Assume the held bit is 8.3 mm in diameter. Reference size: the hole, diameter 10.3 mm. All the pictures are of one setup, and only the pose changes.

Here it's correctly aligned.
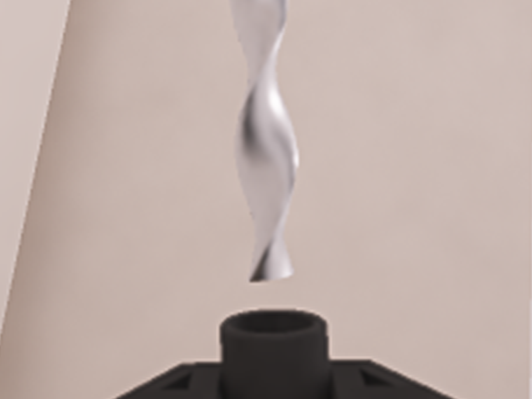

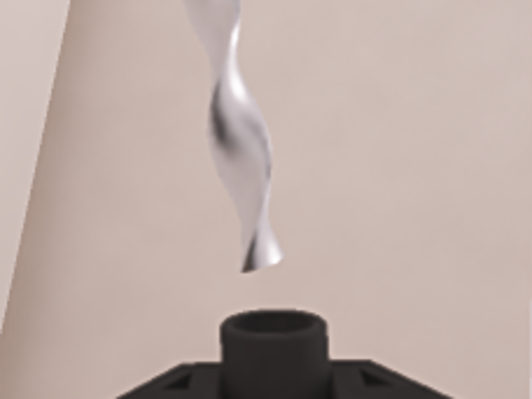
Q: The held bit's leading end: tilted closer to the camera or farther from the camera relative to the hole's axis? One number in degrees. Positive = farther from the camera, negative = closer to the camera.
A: +3
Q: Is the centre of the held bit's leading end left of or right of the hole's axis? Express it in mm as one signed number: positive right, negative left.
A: -1.0
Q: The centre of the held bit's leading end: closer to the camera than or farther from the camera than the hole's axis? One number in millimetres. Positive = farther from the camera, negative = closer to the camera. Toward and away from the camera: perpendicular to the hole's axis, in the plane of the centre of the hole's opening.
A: +1.2
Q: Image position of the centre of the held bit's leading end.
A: (262, 263)
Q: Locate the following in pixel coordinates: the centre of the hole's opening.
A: (273, 321)
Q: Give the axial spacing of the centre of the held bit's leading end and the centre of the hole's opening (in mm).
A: 6.6 mm

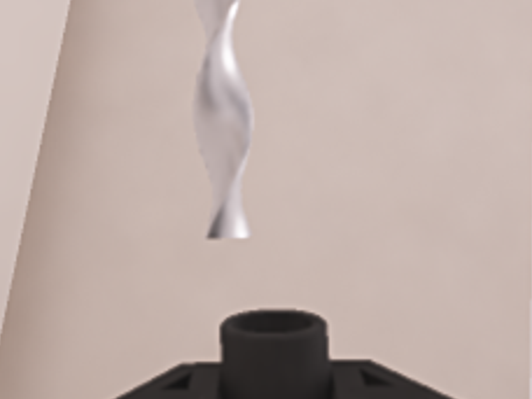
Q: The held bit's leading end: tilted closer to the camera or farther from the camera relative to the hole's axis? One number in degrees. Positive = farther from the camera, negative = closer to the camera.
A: -6
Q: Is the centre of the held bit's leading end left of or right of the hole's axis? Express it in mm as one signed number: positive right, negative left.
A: -5.2
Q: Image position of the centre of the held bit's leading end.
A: (228, 237)
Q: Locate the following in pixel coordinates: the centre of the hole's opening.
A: (273, 321)
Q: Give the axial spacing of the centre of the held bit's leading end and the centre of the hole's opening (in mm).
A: 9.9 mm

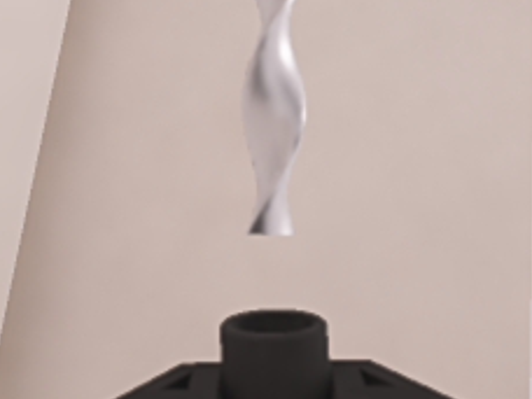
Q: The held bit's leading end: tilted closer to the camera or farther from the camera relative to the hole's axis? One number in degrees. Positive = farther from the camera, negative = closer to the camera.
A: -4
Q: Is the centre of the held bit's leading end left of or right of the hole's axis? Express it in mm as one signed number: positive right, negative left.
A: +0.2
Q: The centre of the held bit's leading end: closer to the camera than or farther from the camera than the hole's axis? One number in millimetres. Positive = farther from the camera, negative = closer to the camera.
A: -6.0
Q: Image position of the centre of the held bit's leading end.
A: (270, 233)
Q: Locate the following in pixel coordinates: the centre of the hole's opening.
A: (273, 321)
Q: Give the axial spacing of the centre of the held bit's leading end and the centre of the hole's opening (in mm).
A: 11.1 mm
